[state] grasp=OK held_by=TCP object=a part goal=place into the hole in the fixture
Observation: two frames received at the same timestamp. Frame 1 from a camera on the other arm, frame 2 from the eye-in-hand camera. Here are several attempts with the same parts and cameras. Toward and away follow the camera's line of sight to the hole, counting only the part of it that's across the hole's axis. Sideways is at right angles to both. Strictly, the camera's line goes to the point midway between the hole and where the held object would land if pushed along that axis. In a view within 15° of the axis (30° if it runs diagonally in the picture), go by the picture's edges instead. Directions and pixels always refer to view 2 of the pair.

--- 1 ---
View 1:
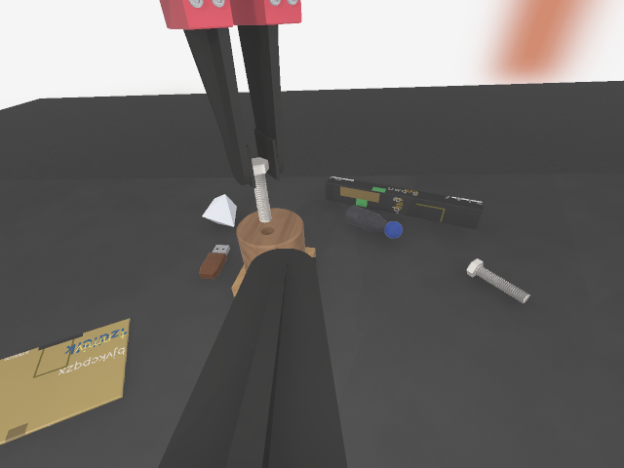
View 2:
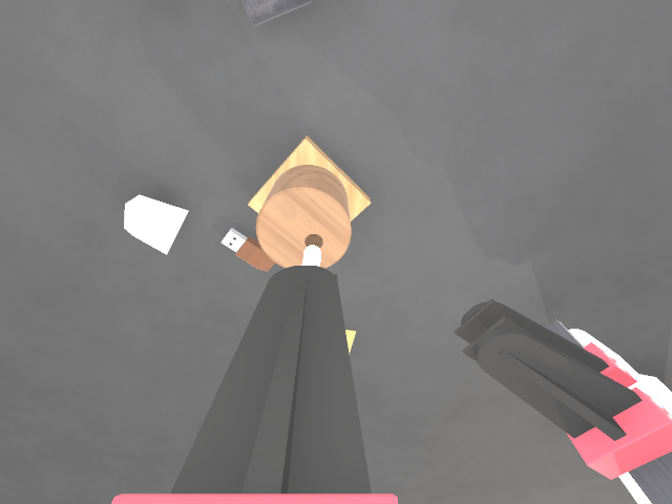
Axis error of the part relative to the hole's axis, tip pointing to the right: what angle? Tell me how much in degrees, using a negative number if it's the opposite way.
0.0

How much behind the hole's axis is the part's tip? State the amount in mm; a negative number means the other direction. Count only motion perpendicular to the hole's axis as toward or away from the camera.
0

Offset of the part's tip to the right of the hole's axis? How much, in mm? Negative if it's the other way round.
0
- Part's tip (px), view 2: [312, 251]

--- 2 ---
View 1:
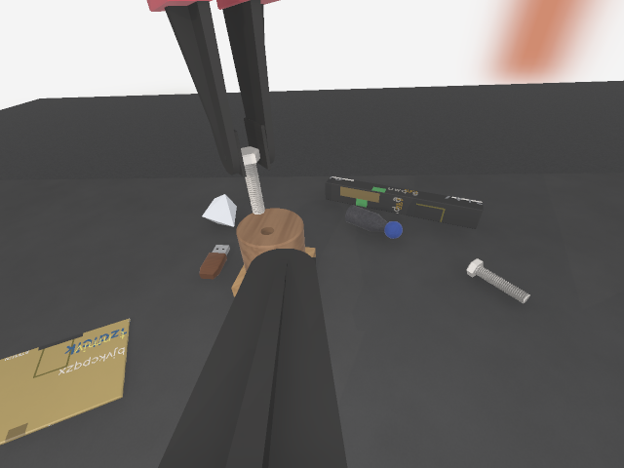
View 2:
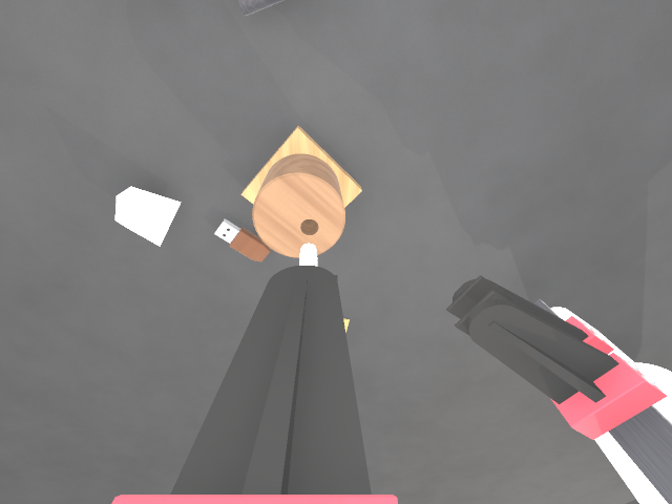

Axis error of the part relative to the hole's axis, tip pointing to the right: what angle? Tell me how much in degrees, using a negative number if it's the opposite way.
-0.6

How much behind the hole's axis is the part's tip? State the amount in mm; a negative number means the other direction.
3

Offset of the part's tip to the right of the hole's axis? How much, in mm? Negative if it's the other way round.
0
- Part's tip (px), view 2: [308, 250]

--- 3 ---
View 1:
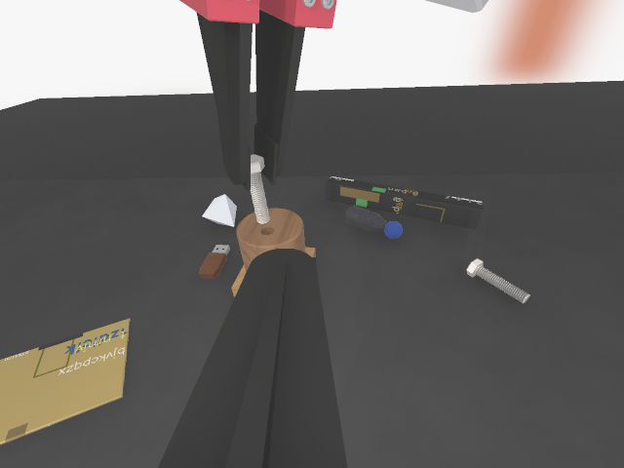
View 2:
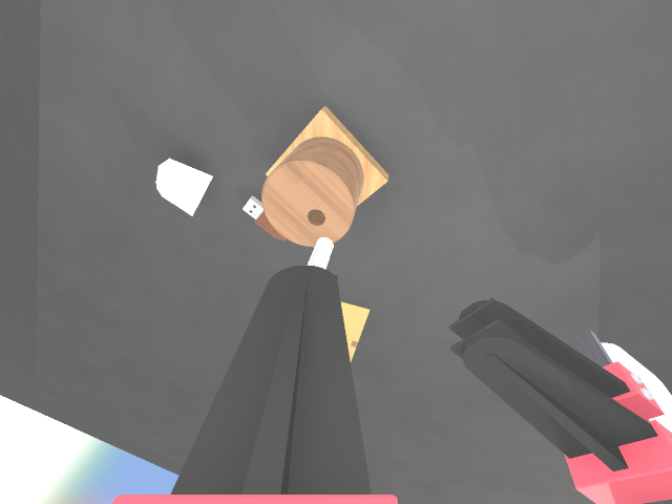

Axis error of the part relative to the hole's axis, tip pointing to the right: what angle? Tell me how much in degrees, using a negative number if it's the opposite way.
-0.9

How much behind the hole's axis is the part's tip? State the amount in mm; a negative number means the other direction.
1

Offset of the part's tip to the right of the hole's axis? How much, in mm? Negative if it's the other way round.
9
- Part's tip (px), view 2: [325, 243]

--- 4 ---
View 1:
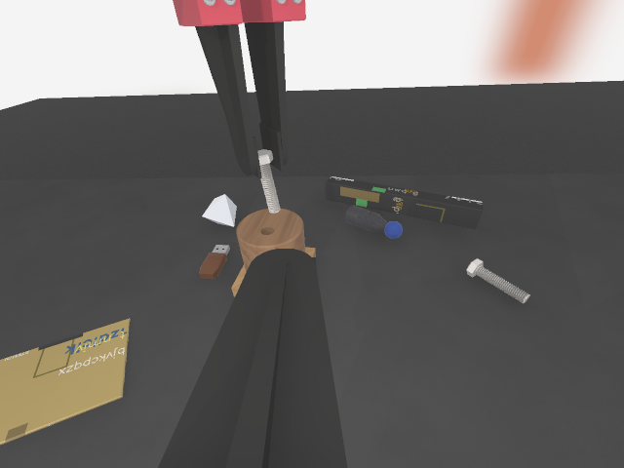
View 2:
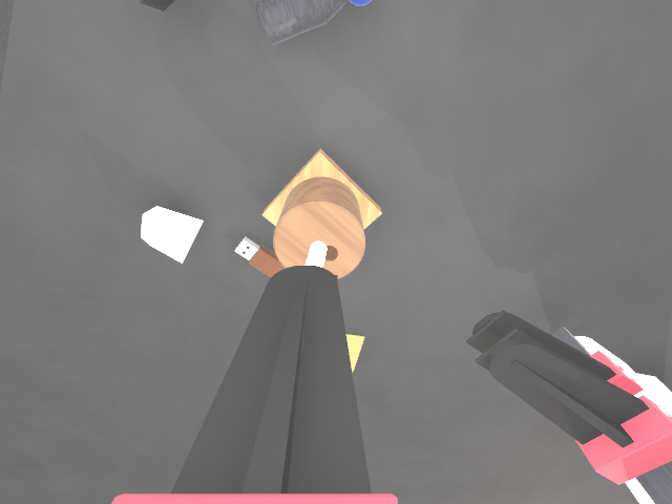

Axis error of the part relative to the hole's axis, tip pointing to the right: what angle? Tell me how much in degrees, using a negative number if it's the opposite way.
5.3

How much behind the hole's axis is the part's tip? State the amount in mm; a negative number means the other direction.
-9

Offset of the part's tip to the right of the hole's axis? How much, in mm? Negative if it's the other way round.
-5
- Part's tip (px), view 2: [318, 247]

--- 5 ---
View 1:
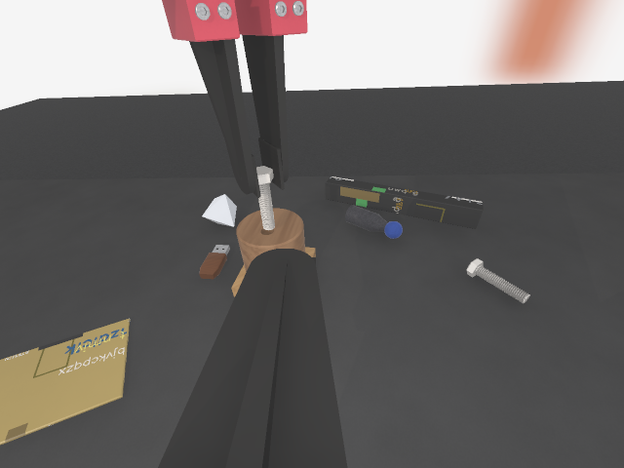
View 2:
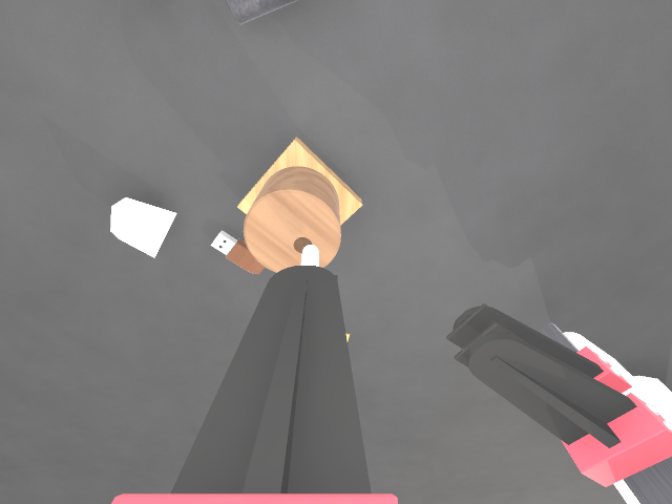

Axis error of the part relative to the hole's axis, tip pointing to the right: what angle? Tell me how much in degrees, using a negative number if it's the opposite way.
-1.4

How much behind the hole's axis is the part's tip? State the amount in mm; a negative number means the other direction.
-1

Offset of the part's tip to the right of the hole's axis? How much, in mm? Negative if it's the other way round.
4
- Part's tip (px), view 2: [310, 251]

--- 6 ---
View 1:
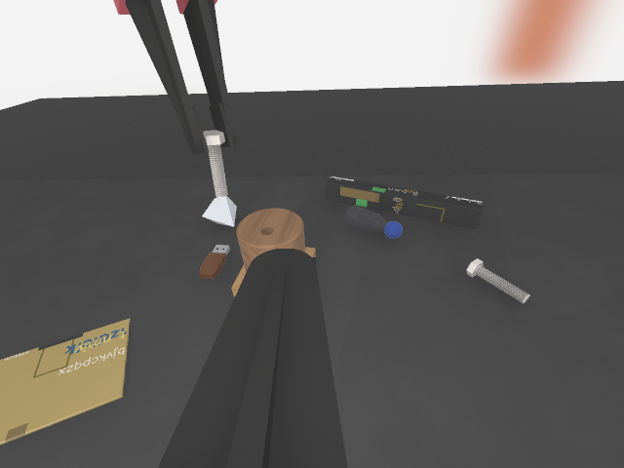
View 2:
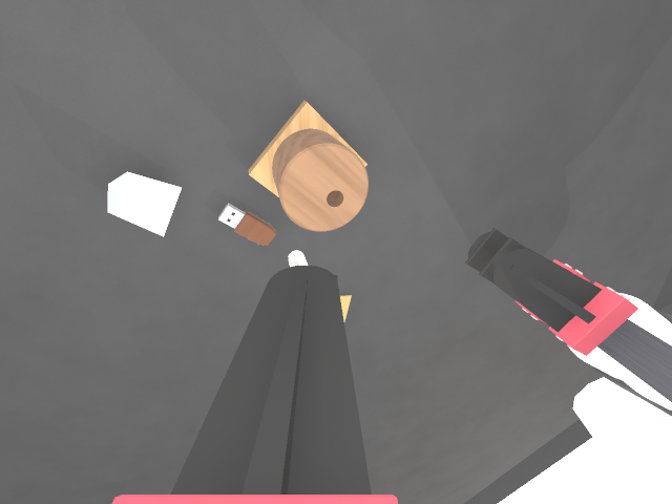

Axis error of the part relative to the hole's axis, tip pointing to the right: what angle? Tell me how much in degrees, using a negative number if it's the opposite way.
-1.9

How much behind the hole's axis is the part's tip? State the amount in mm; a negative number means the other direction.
8

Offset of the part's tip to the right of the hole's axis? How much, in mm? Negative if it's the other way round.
-30
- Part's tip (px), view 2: [296, 257]
